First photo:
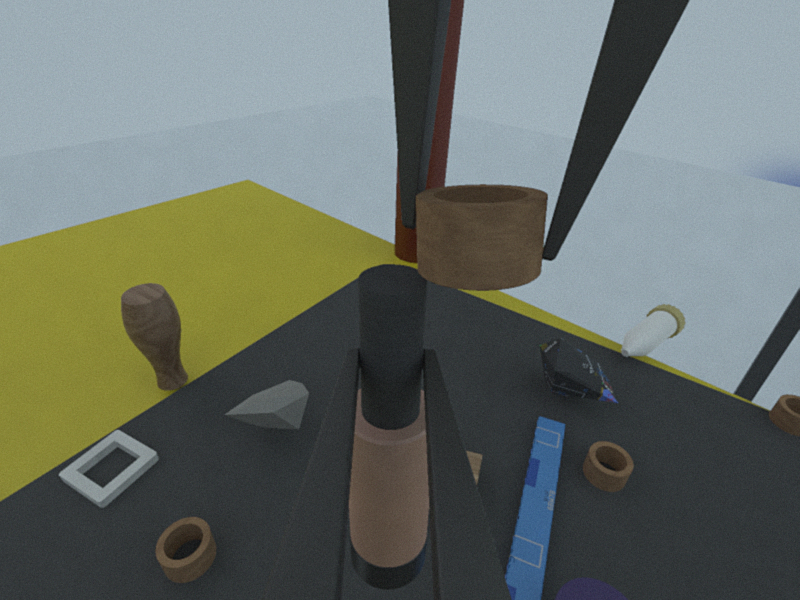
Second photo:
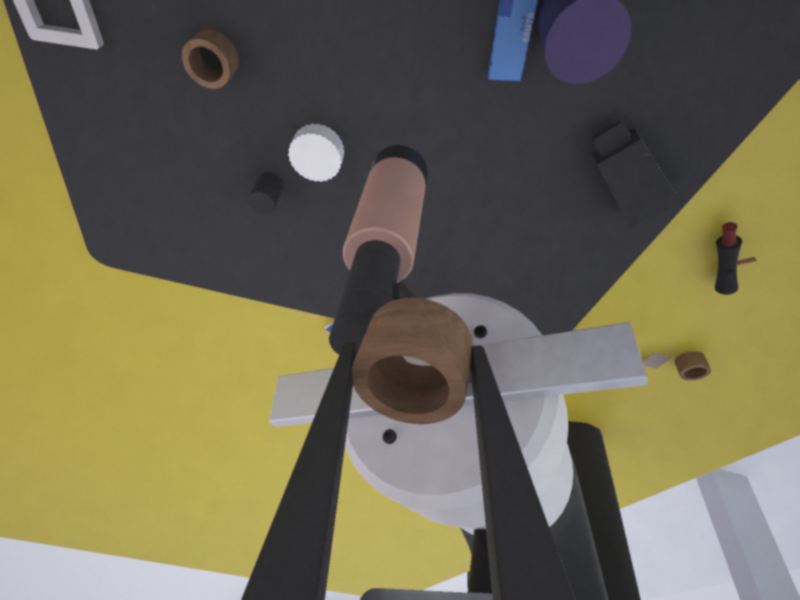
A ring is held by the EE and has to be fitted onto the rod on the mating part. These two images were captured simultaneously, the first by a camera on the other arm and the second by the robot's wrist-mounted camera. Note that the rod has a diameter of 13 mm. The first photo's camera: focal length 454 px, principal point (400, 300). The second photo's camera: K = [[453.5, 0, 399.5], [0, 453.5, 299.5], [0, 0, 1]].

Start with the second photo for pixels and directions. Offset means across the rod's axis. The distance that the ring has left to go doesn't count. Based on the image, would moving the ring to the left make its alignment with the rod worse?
No

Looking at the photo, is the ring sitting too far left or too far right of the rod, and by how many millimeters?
Too far right, 13.7 mm

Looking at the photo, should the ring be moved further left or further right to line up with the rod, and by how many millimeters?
Further left, 13.7 mm

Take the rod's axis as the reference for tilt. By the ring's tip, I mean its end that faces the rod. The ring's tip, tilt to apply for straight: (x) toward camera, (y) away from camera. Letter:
x

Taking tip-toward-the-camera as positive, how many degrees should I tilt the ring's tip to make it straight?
4 degrees

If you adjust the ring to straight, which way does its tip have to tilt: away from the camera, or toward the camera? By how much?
Toward the camera, 4 degrees

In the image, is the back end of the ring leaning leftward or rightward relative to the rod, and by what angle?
Leftward, 6°

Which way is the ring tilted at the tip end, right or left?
Right

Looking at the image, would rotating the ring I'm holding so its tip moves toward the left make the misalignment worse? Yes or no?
No

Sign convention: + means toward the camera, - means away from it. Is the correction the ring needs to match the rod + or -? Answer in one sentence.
The correction is -.

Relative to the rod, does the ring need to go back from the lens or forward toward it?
Back from the lens, 8.0 mm.

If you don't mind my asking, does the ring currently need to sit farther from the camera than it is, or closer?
farther
